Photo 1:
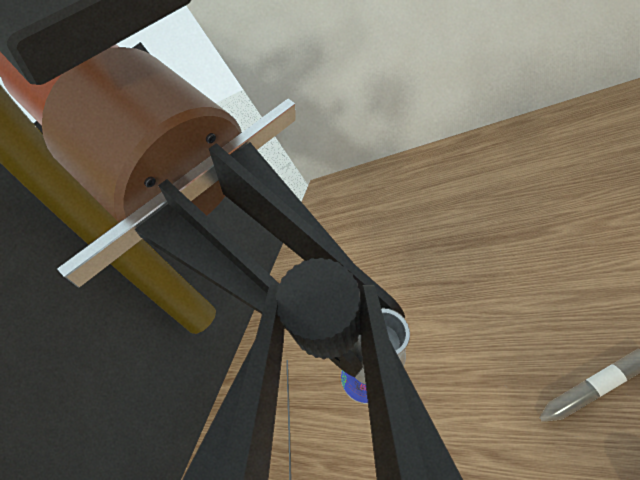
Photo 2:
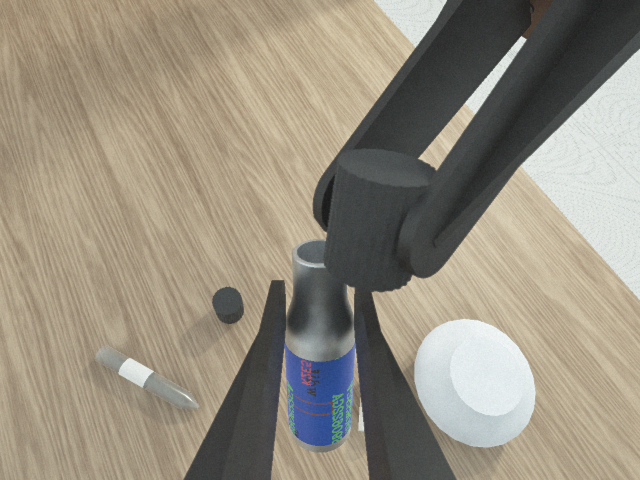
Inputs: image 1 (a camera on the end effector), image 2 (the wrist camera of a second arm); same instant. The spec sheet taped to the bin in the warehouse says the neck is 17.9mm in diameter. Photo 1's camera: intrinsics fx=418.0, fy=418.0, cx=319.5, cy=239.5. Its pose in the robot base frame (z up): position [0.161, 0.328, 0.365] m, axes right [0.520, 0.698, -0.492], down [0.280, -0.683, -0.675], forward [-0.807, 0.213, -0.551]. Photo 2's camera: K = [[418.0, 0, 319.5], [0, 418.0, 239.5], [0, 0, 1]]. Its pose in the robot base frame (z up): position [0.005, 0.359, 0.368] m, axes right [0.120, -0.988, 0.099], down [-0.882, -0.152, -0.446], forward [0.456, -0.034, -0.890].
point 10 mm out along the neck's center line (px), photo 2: (320, 222)

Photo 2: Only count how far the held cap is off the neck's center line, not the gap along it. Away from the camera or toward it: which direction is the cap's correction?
Away from the camera.

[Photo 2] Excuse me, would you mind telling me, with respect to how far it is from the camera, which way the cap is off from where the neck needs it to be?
Too near the camera

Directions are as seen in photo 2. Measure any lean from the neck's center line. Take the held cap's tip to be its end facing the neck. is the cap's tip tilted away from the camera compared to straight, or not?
yes
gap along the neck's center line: 5.3 mm
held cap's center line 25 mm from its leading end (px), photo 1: (318, 301)
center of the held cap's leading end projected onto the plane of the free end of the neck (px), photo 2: (366, 280)

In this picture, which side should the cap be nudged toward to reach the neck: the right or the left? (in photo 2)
It should be nudged toward the left.

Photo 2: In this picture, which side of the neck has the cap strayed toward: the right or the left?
It has strayed toward the right.
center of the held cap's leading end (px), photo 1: (326, 323)
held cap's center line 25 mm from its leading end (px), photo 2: (385, 180)
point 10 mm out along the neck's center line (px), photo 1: (389, 323)
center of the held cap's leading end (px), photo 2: (367, 264)
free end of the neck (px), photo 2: (320, 251)
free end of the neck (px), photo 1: (385, 332)
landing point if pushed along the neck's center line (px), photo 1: (326, 328)
